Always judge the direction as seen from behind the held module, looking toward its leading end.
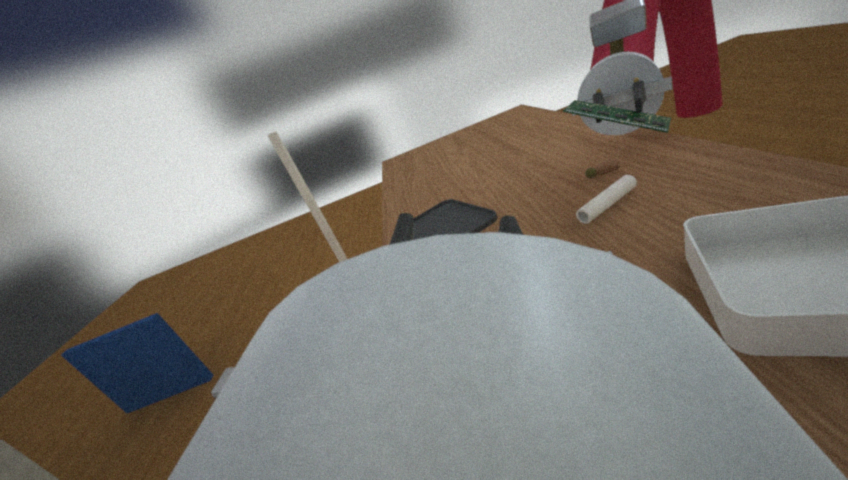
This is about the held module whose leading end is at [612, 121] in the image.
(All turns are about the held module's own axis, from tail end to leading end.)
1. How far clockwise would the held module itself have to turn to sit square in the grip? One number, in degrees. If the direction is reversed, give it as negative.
26.0
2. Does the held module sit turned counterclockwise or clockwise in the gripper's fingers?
counterclockwise
